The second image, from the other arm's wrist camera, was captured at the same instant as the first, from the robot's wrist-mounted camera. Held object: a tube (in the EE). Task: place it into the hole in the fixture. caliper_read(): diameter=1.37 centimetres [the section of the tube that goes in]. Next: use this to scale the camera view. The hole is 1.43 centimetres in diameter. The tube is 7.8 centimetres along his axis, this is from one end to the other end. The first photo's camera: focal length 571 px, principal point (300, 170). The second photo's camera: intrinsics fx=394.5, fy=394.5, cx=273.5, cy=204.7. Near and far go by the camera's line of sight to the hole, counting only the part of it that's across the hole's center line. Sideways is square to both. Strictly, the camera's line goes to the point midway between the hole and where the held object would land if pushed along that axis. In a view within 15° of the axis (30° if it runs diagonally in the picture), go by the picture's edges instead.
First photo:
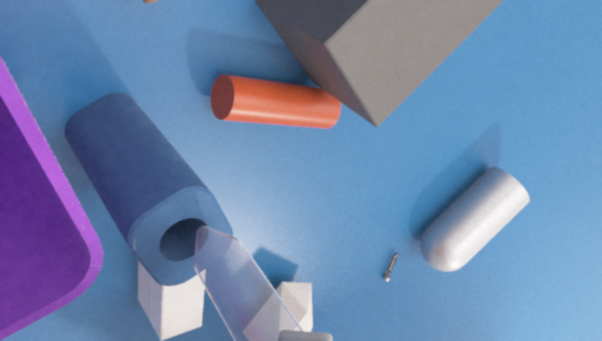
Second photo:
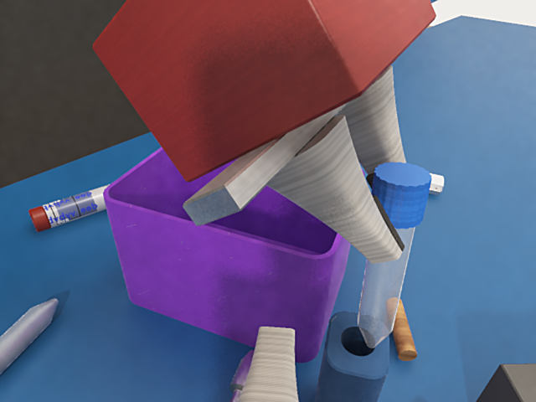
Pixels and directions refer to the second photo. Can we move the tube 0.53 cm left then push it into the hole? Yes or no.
No. Swing the tube's rear end 4° right and 4° closer to the camera, pivoting on its tip. Then make that move, and slide it straight in.
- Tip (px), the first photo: (202, 231)
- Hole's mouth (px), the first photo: (184, 239)
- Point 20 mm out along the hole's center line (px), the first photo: (217, 287)
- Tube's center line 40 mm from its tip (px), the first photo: (266, 332)
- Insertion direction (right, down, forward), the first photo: [-0.55, -0.50, 0.67]
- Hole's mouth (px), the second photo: (358, 340)
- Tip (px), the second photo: (371, 344)
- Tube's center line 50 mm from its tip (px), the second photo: (389, 245)
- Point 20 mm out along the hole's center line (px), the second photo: (366, 308)
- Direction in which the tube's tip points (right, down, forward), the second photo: [0.00, 0.86, 0.51]
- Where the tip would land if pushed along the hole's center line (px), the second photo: (370, 345)
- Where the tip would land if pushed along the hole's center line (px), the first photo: (201, 230)
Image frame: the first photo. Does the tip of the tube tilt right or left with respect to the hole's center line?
Right
